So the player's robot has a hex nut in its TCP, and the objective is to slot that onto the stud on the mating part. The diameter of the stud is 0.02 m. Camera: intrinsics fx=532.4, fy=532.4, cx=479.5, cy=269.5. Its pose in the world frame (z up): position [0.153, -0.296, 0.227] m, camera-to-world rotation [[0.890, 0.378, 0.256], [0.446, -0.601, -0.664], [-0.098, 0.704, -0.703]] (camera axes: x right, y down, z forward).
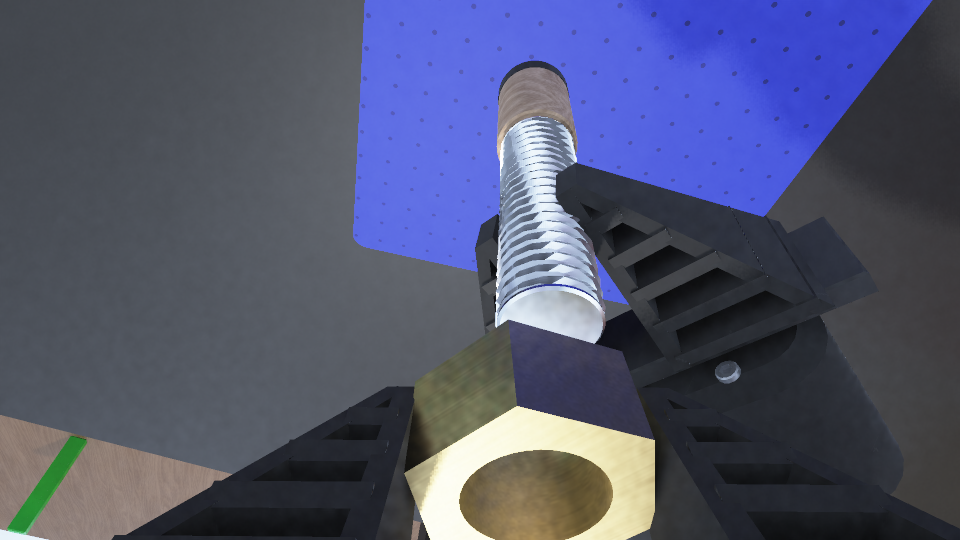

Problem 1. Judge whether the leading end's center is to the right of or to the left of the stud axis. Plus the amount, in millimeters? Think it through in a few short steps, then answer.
Leading end at (524, 407), stud at (550, 327)
Gap along the axis ≈ 13.7 mm
Pushed straight on, it lands at (523, 343)
Its miss has a component of 28.2 px to the left
Scale that way ≈ 5.6 px/mm
Offset = 28.2 / 5.6 = 5.0 mm
Final answer: left, 5.0 mm
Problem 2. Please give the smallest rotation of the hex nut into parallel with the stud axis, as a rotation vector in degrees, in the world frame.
[10, 1, 0]
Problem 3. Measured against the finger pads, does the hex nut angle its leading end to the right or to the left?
left
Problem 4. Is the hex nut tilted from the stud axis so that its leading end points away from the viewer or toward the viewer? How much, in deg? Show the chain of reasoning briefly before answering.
Leading end at (524, 407)
10 mm back along its center line: (530, 458)
If it were straight, that would be at (526, 464)
The difference has a component of 5.2 px toward the viewer
At about 3.53 px/mm, that's 5.2 / 3.53 = 1.5 mm
Its back end leans asin(1.5 / 10) = 9° that way, so its leading end points away from the viewer
Final answer: away, 9°
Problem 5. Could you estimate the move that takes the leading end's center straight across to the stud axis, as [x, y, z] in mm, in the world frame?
[2.1, 5.9, -0.6]
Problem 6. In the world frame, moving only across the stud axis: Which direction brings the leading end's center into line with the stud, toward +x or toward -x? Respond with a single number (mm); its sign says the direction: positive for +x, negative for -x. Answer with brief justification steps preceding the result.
Move to the right ≈ 5.0 mm, along [0.84, 0.54, -0.06]
Move away from the viewer ≈ -3.8 mm, along [0.54, -0.84, 0.06]
x: 5.0 × 0.84 + -3.8 × 0.54 = 2.1 mm
Final answer: 2.1
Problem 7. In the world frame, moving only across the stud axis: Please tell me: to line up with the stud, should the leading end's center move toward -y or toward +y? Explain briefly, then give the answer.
Move to the right ≈ 5.0 mm, along [0.84, 0.54, -0.06]
Move away from the viewer ≈ -3.8 mm, along [0.54, -0.84, 0.06]
y: 5.0 × 0.54 + -3.8 × -0.84 = 5.9 mm
Final answer: +y
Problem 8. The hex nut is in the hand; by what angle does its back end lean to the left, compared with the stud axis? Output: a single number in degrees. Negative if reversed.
-4
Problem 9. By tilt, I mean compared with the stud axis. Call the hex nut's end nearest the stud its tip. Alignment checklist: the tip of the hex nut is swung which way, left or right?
left
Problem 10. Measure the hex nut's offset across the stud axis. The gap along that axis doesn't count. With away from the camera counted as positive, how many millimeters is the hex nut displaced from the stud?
3.8 mm
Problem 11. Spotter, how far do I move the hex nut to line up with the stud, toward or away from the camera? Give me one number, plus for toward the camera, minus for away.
+3.8 mm
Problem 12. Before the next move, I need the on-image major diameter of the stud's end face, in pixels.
103 px
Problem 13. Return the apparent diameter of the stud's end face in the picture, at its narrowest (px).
70 px
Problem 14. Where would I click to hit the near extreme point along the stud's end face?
(549, 290)
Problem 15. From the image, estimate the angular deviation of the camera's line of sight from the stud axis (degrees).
47°
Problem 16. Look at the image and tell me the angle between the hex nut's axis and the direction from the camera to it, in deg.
47°
